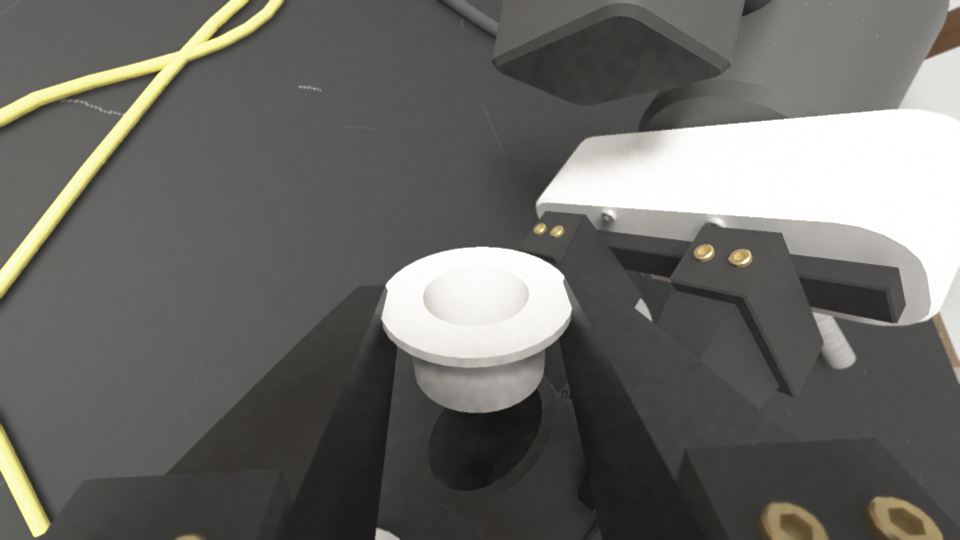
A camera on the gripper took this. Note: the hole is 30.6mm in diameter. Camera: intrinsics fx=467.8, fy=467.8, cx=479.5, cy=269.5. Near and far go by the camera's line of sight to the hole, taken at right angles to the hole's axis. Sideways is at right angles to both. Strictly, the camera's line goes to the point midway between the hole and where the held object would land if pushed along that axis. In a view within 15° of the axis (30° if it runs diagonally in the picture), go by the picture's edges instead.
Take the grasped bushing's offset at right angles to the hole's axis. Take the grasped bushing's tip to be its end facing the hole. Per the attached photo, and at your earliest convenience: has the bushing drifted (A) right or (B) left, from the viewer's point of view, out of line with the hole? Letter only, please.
A

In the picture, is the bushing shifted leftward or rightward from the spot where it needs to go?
It's shifted rightward.

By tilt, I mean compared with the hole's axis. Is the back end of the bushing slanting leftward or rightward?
It slants rightward.
